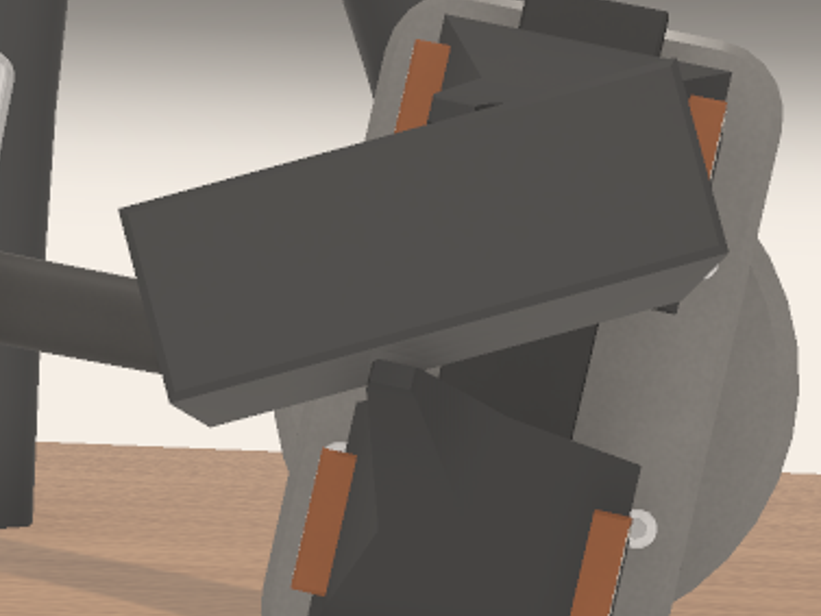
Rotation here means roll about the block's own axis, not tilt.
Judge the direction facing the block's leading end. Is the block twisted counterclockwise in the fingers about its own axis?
yes
